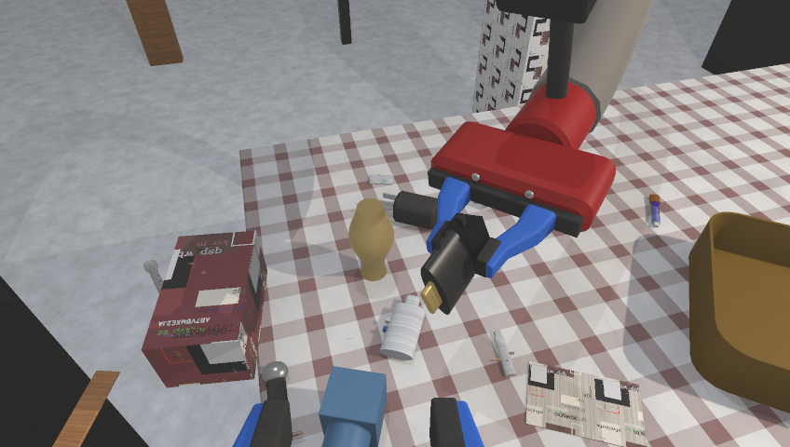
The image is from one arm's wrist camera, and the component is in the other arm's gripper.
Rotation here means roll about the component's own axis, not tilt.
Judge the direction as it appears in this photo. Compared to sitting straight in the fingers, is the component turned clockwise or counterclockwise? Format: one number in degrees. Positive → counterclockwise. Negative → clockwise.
18
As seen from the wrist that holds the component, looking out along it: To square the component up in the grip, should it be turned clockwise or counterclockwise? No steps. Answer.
counterclockwise
